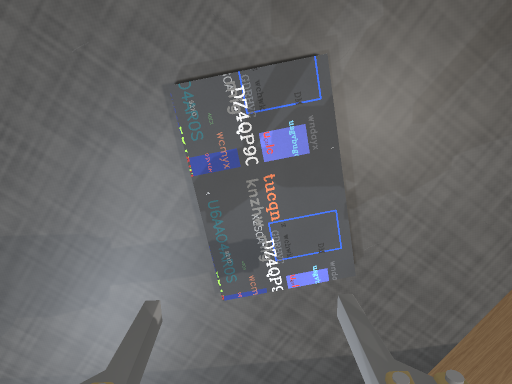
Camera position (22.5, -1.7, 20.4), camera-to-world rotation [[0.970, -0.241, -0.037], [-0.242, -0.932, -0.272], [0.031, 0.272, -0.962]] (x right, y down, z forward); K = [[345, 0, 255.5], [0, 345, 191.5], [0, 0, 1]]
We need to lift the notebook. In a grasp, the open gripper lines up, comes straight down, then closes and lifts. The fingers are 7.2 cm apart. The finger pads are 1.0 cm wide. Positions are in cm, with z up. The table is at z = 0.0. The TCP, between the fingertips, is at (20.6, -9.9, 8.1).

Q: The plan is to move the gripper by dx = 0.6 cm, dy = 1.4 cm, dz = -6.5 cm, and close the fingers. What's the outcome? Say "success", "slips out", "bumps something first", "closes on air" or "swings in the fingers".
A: closes on air

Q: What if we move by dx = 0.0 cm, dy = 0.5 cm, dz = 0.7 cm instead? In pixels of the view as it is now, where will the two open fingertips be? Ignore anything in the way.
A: (152, 310) and (339, 303)

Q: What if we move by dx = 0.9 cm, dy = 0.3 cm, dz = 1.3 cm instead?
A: (174, 319) and (369, 312)

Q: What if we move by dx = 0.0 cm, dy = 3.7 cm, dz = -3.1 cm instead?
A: (151, 203) and (306, 199)
